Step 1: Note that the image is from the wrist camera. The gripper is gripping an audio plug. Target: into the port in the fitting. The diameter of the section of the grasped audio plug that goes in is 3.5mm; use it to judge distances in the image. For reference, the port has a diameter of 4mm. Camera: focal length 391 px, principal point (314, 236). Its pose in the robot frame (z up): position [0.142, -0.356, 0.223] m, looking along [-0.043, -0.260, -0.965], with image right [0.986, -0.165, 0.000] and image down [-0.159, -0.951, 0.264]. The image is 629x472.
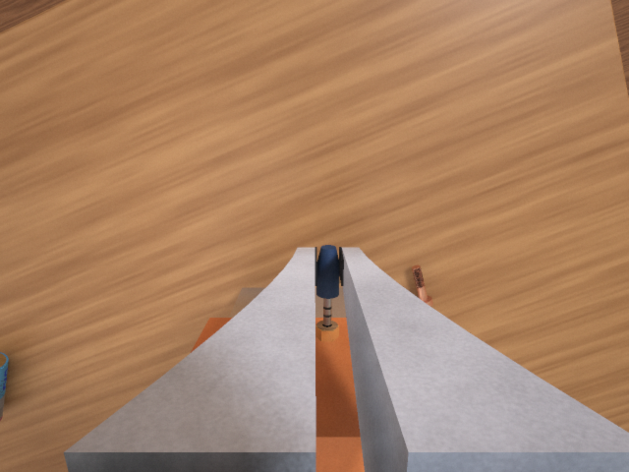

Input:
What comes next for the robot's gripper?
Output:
It's lined up and straight, so slide it straight in.

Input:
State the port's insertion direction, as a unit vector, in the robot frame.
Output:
[-0.16, -0.99, 0.00]

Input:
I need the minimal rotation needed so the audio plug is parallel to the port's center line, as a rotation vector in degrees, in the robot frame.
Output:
[0, 0, 0]

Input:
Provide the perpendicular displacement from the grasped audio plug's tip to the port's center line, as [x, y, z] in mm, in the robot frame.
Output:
[0.0, 0.0, 0.1]

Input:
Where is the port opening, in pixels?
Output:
(327, 325)

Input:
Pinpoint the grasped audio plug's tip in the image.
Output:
(327, 324)

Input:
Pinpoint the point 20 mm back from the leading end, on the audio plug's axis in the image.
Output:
(327, 280)

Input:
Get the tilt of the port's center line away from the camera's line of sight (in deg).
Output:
62

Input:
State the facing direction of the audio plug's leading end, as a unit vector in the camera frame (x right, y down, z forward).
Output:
[-0.01, 0.96, 0.27]

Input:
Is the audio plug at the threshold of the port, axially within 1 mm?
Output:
Yes

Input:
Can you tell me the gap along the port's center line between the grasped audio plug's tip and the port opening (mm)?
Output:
0.2

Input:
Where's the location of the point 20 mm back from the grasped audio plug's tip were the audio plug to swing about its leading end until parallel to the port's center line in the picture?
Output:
(327, 280)

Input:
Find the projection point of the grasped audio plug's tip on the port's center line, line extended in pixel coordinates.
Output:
(327, 324)

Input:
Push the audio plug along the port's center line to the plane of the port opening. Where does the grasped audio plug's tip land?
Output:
(327, 324)
